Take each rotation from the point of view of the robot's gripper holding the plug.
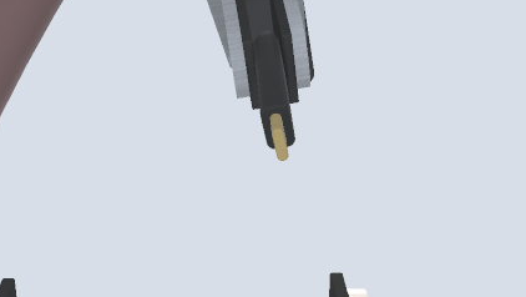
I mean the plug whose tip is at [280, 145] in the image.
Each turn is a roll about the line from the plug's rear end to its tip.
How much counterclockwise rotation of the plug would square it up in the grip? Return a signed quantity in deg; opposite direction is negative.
4
